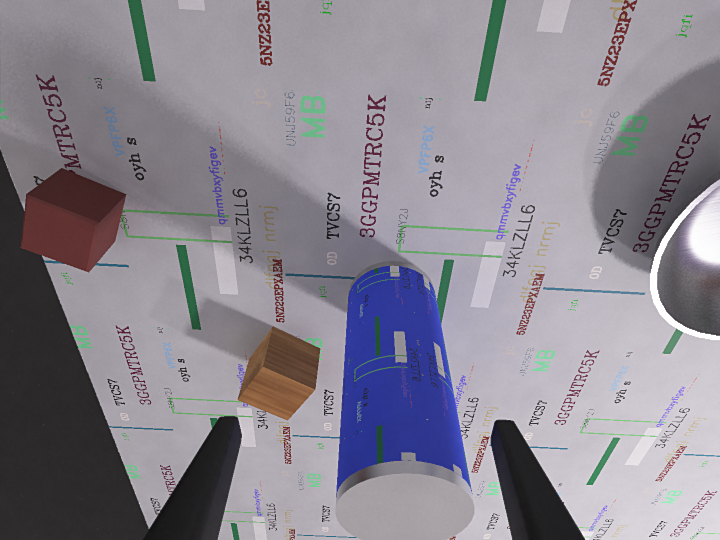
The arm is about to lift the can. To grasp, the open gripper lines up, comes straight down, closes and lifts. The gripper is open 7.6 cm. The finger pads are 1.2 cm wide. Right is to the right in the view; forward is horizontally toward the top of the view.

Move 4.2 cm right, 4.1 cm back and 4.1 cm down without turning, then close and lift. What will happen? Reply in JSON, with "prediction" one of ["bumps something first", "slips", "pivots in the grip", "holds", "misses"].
{"prediction": "bumps something first"}

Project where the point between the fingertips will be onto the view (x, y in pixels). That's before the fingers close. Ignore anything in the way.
(465, 409)

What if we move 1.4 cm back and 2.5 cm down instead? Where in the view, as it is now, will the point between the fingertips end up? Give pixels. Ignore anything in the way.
(366, 393)

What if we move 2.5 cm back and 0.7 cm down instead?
(365, 457)

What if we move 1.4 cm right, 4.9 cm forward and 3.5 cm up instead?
(441, 421)

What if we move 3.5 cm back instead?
(365, 491)
